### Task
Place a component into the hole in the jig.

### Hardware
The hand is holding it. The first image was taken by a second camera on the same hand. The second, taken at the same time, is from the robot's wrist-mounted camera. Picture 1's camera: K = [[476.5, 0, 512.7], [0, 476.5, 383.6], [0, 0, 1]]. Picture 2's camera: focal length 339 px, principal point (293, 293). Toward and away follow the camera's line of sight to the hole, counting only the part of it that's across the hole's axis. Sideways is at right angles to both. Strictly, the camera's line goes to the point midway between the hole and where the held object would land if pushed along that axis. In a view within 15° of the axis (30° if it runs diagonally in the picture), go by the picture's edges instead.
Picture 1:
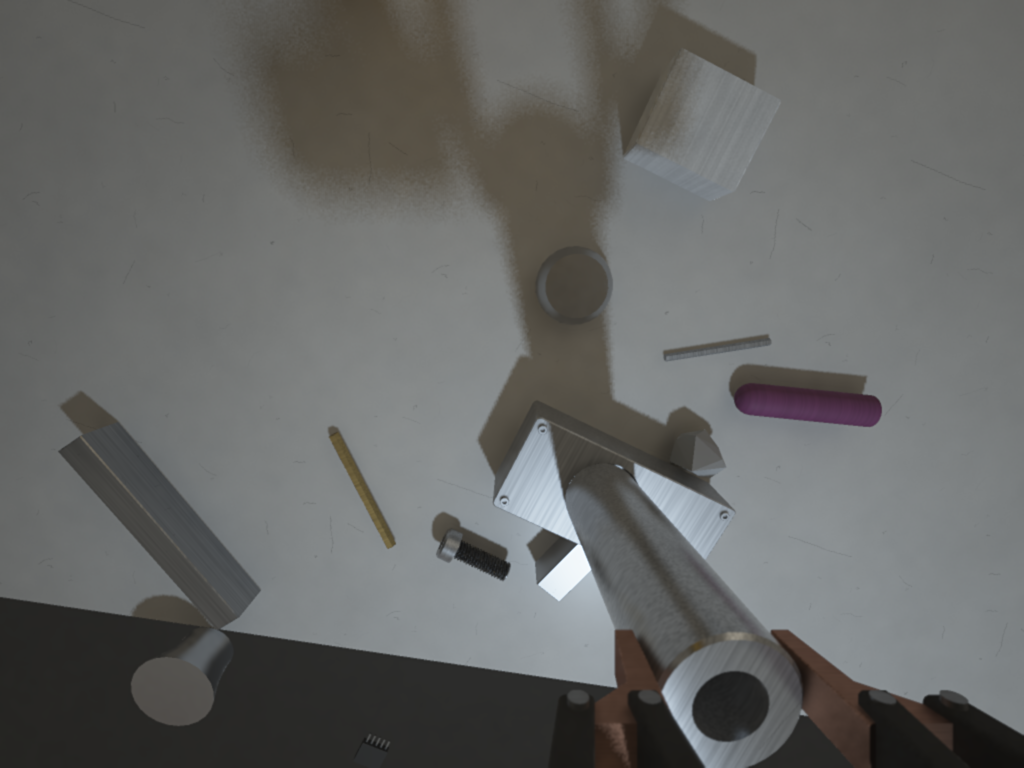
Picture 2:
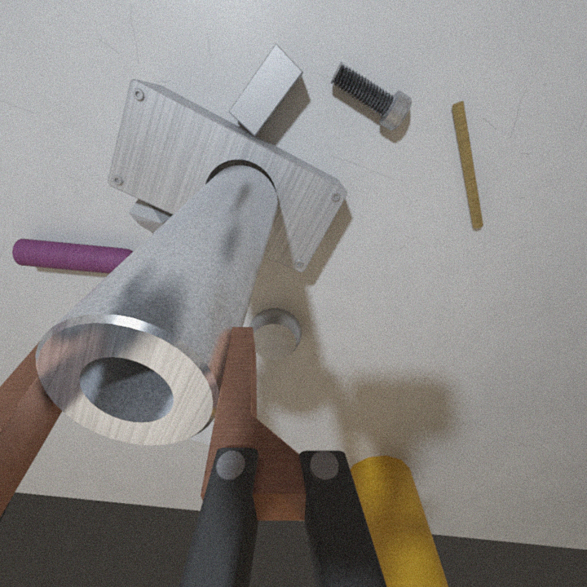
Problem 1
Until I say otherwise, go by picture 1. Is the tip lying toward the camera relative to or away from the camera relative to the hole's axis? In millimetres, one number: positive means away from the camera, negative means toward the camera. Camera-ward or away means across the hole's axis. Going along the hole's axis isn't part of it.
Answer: -1.9
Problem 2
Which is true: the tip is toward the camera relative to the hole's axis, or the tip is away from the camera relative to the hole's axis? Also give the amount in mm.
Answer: Toward, 1.9 mm
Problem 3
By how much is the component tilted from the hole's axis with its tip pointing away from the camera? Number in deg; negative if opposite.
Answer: +3
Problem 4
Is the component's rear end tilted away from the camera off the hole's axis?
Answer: No
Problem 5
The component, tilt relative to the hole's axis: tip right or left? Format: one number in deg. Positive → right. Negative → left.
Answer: -4
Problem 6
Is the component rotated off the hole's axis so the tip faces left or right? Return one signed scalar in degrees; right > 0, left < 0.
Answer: -4
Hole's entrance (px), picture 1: (603, 498)
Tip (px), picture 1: (601, 498)
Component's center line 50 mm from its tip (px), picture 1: (629, 544)
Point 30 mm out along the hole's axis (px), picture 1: (614, 527)
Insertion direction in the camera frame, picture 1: [0.00, -0.21, 0.98]
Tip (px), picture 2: (242, 202)
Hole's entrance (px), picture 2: (240, 198)
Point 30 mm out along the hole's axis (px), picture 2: (231, 211)
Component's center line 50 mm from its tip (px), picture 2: (221, 237)
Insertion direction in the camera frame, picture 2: [0.00, -0.46, 0.89]
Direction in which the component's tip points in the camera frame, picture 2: [0.05, -0.52, 0.85]
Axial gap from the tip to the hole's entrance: 3.1 mm
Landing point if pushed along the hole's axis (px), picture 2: (243, 201)
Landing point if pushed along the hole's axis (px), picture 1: (600, 496)
